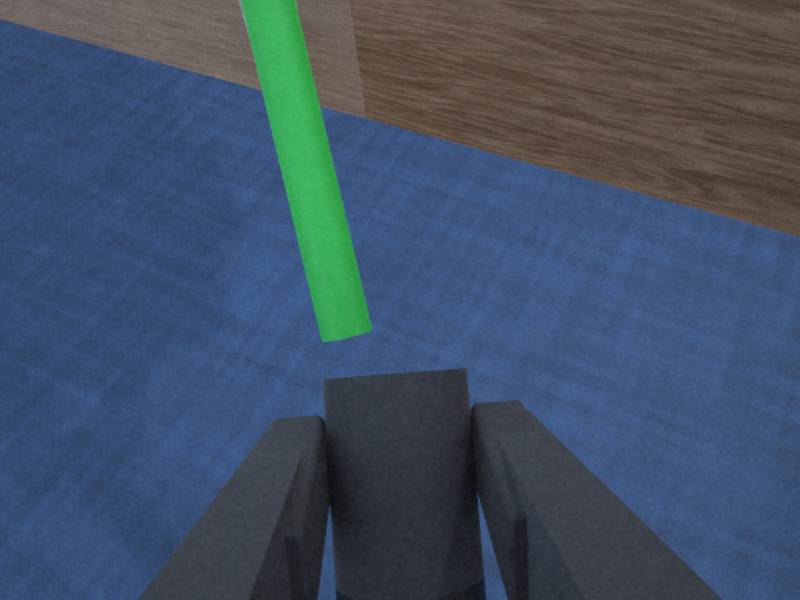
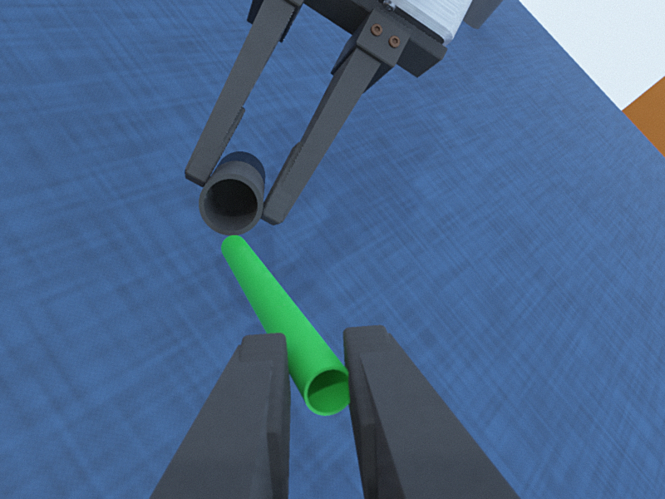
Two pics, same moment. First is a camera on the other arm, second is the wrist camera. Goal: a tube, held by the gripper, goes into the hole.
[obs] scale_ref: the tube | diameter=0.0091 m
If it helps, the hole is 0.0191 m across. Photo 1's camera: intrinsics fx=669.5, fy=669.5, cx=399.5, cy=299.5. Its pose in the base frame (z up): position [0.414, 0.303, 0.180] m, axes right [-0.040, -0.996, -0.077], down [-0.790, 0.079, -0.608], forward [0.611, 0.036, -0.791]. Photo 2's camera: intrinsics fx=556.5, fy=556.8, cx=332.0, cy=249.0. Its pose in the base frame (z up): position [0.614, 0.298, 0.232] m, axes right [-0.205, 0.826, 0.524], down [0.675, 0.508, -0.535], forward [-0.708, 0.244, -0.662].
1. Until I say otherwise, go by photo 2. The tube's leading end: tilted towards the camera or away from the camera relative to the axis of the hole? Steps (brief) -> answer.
Leading end at (234, 247)
50 mm back along its center line: (261, 288)
If it were straight, that would be at (221, 302)
The difference has a component of 21.4 px towards the camera
At about 3.48 px/mm, that's 21.4 / 3.48 = 6.1 mm
Its back end leans asin(6.1 / 50) = 7° that way, so its leading end points away from the camera
=> away
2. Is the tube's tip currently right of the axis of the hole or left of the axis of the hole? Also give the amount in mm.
right, 5.0 mm
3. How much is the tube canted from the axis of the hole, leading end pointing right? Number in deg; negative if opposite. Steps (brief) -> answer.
Leading end at (234, 247)
50 mm back along its center line: (261, 288)
If it were straight, that would be at (221, 302)
The difference has a component of 34.9 px right
At about 3.75 px/mm, that's 34.9 / 3.75 = 9.3 mm
Its back end leans asin(9.3 / 50) = 11° that way, so its leading end points left
=> -11
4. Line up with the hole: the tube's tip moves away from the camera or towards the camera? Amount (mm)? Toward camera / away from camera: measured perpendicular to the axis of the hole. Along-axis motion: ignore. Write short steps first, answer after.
Photo 2: leading end at (234, 247), hole at (230, 205)
Photo 1: leading end at (347, 335), hole at (394, 373)
Let g be the gap along the axis, d the offset away from photo 2's camera, and s the offset to the right in photo 2
s ≈ 5.0 mm
In photo 2 it looks 13.9 mm out along the axis: 0.23 g + 0.97 d - 0.05 s = 13.9
In photo 1 it looks 7.3 mm out along the axis: 1.0 g = 7.3
Solving: g = 7.3 mm, d = 12.9 mm
=> towards, 12.9 mm
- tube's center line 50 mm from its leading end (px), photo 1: (280, 52)
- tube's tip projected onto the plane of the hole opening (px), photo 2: (235, 242)
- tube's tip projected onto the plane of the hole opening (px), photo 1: (350, 376)
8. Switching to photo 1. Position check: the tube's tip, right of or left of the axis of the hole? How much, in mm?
left, 7.4 mm
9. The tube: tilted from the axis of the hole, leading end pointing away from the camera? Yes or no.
yes
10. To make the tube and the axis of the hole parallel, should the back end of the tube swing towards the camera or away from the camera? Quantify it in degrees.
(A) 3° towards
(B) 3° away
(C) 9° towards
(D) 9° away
D
